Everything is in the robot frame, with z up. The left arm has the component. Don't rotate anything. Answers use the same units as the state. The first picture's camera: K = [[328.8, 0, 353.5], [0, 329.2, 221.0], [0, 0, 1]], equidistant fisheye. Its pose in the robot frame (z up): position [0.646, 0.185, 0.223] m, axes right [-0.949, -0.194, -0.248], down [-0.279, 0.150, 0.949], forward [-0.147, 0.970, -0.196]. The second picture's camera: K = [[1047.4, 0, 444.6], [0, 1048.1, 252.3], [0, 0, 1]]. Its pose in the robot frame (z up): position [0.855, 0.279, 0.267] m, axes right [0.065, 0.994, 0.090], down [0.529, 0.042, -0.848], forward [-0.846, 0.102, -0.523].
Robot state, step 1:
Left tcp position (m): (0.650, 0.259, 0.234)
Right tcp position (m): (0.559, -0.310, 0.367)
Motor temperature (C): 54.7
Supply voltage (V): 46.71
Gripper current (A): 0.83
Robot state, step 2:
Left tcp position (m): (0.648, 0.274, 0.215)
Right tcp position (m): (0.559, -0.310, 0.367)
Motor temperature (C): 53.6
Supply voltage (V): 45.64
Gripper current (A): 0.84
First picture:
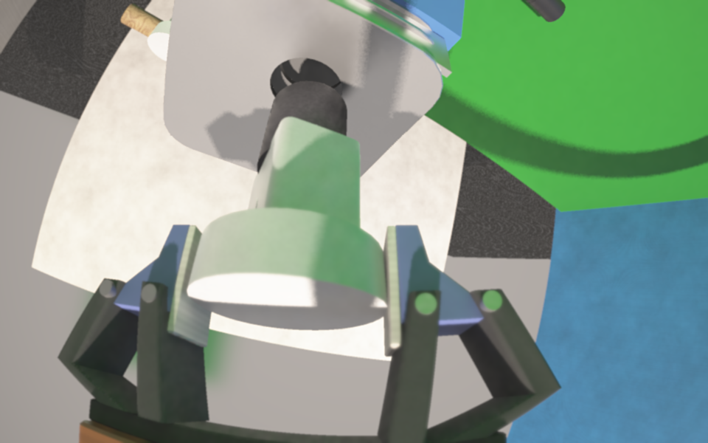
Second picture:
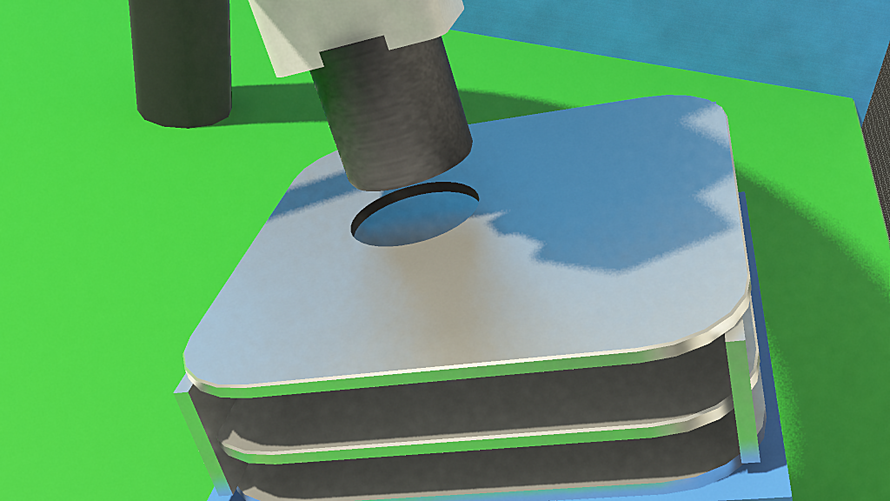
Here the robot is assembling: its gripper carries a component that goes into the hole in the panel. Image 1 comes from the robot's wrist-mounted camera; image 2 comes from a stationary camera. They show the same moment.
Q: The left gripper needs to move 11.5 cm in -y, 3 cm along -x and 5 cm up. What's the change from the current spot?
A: (-0.030, -0.115, 0.050)
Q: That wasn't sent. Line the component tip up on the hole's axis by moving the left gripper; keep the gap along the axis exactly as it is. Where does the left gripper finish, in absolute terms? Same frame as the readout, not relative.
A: (0.652, 0.272, 0.215)
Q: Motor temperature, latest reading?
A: 53.6 C
